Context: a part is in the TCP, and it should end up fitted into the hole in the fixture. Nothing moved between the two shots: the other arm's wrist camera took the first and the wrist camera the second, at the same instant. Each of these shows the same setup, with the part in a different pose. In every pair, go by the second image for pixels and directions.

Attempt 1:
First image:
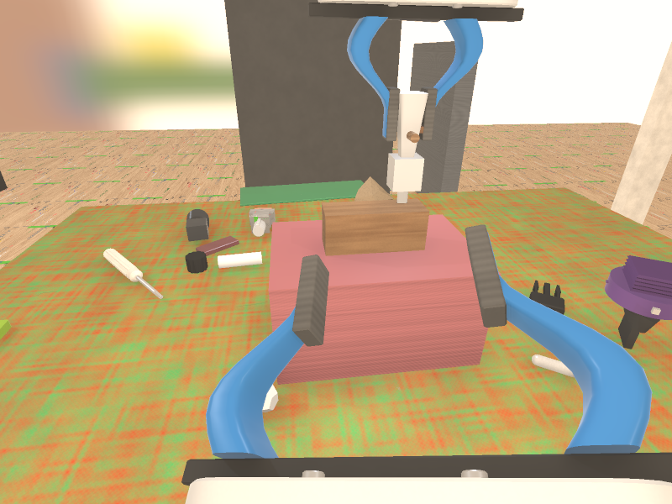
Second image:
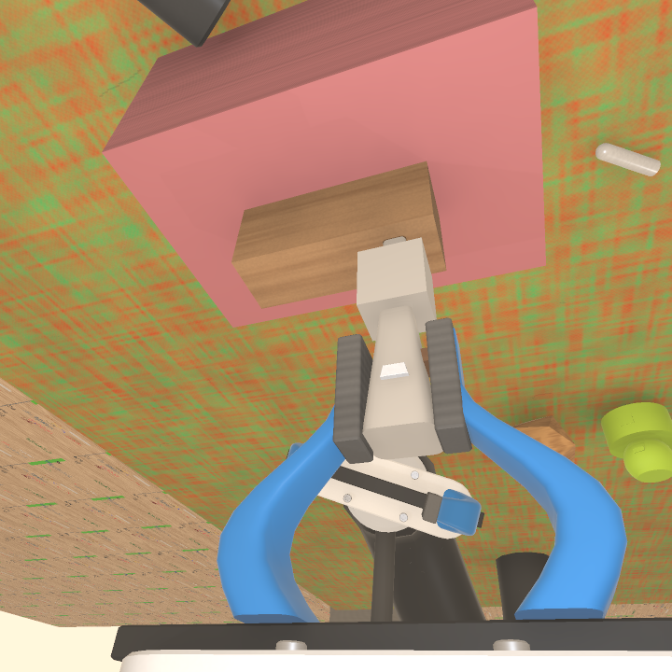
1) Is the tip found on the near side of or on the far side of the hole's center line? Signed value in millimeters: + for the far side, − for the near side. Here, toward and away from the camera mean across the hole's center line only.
0.0
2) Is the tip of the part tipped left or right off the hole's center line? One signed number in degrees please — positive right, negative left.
0
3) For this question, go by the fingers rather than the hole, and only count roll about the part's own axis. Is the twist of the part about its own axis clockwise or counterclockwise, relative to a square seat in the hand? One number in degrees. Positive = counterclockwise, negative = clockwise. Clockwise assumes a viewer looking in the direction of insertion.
0
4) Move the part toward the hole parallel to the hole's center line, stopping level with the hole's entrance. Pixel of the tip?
(394, 241)

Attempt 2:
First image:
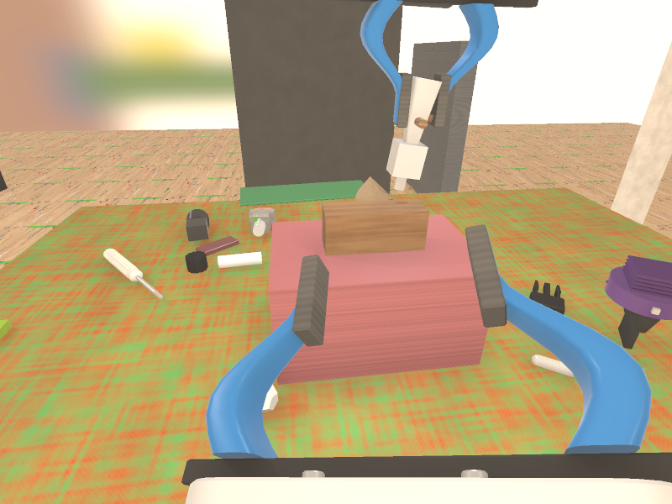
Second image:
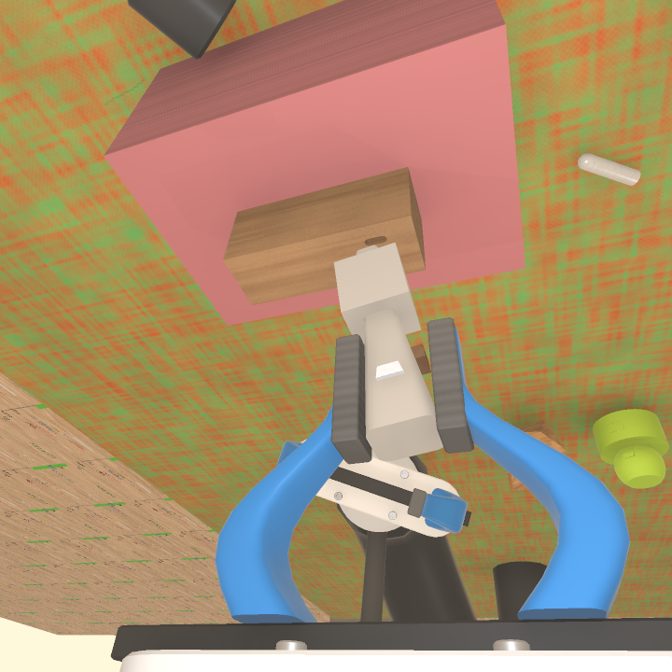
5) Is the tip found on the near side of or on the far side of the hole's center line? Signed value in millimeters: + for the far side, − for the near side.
-2.8
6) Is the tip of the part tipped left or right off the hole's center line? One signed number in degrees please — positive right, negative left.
-9
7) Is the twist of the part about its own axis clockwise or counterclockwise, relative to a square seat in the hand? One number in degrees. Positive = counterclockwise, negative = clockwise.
0
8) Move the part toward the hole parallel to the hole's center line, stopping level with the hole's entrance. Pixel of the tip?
(367, 234)

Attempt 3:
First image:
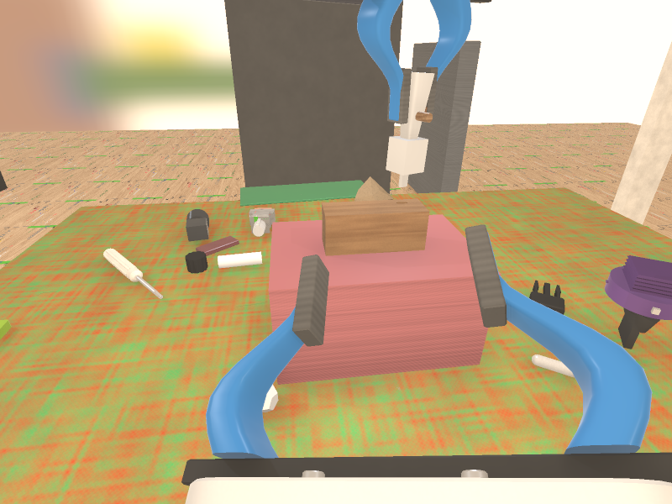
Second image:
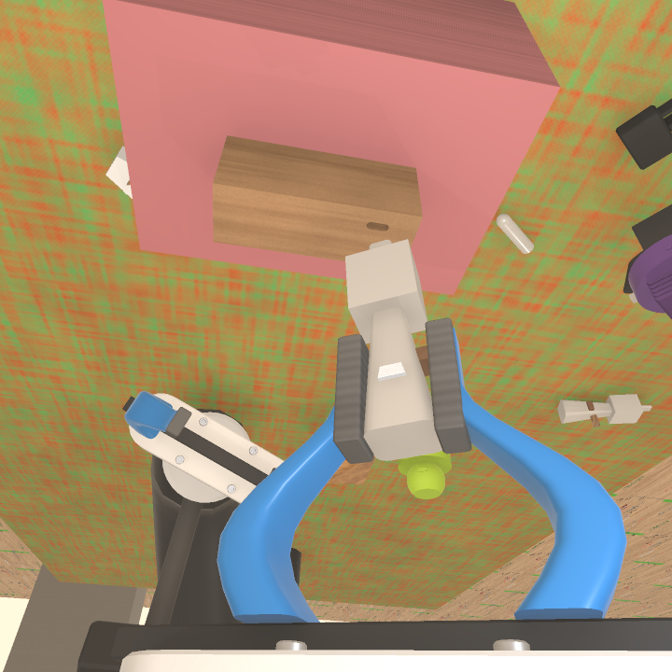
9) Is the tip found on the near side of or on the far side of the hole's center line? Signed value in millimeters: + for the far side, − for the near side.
-1.6
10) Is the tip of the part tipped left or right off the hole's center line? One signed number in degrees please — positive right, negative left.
-3
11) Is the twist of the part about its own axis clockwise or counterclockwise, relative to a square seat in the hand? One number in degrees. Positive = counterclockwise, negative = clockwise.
0
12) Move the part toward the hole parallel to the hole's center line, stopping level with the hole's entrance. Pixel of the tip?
(379, 222)

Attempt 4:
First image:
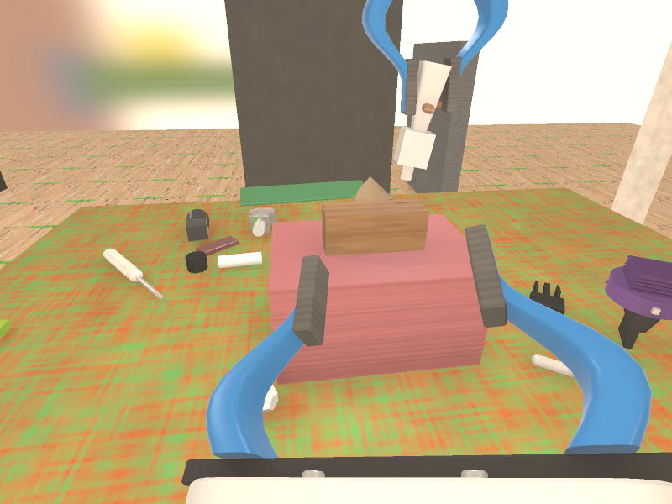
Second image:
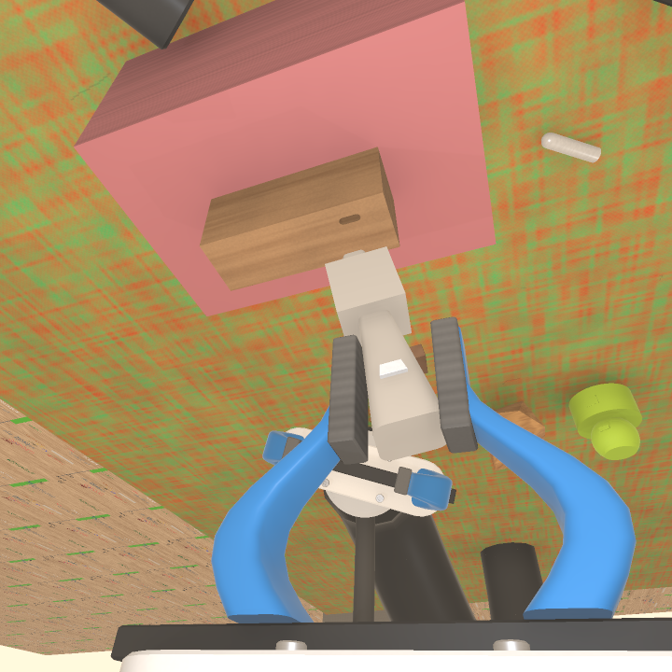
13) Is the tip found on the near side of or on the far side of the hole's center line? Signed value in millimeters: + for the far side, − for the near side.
1.4
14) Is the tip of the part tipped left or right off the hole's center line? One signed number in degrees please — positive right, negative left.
-9
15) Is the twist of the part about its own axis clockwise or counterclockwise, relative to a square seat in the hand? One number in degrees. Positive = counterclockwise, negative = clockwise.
-7
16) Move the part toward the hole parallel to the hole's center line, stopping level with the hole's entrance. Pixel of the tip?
(352, 222)
